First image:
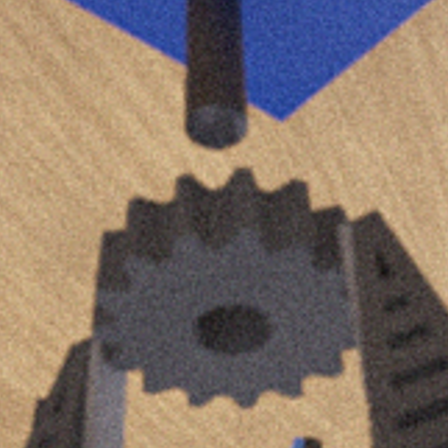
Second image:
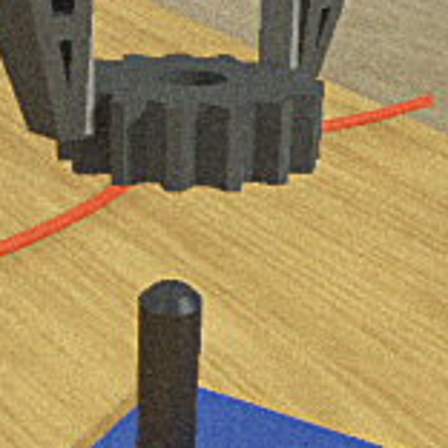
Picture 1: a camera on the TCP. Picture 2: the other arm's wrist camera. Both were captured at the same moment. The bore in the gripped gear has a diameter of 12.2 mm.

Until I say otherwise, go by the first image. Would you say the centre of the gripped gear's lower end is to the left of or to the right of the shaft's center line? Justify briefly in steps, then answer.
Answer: Leading end at [230, 268], shaft at [216, 136]
Gap along the axis ≈ 26.6 mm
Pushed straight on, it lands at [226, 145]
Its miss has a component of 9.1 px to the right
Scale that way ≈ 5.66 px/mm
Offset = 9.1 / 5.66 = 1.6 mm
=> Right

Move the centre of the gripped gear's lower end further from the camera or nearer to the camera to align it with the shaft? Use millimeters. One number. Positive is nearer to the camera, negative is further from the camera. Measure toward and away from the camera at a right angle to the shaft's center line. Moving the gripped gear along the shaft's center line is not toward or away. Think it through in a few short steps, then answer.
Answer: The first image: leading end at [230, 268], shaft at [216, 136]
The second image: leading end at [188, 154], shaft at [171, 289]
Let g be the gap along the axis, d the offset away from the first image's camera, and s the offset to the right in the first image
s ≈ 1.6 mm
In the first image it looks 21.0 mm out along the axis: 0.72 g + 0.69 d = 21.0
In the second image it looks 22.3 mm out along the axis: 0.88 g - 0.47 d + 0.1 s = 22.3
Solving: g = 26.6 mm, d = 2.7 mm
=> 2.7

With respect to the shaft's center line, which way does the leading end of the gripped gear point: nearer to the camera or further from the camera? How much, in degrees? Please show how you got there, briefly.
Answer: Leading end at [230, 268]
10 mm back along its center line: [232, 316]
If it were straight, that would be at [231, 321]
The difference has a component of 4.3 px nearer to the camera
At about 3.51 px/mm, that's 4.3 / 3.51 = 1.2 mm
Its tail end leans asin(1.2 / 10) = 7° that way, so its leading end points further from the camera
=> Further, 7°

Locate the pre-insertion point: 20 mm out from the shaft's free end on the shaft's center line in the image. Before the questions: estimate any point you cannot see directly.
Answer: [218, 226]

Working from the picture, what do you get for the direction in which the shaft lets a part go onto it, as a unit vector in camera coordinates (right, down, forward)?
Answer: [-0.02, -0.81, 0.59]

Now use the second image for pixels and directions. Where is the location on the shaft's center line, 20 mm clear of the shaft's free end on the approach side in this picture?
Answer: [174, 186]

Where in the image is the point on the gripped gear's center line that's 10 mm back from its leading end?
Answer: [189, 94]

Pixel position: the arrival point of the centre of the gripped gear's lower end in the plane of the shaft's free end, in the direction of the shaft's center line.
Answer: [182, 295]

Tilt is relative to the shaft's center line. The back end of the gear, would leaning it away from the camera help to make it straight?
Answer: No

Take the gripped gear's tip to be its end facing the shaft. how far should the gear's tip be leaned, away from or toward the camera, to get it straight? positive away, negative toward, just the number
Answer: +7°
